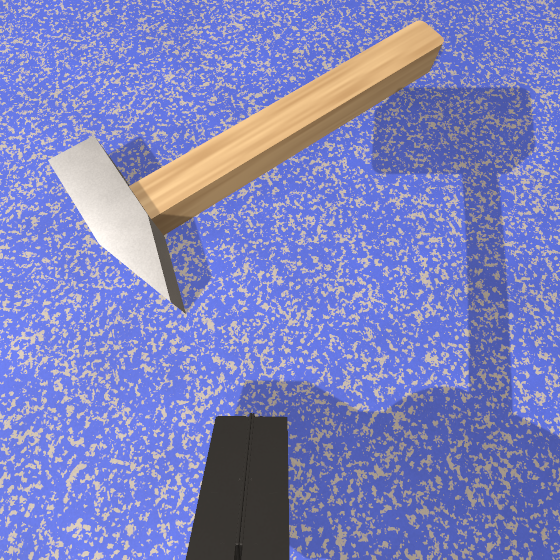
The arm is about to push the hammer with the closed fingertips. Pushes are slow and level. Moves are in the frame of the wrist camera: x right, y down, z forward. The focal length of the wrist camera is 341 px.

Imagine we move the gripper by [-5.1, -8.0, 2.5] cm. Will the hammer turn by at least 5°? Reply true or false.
true
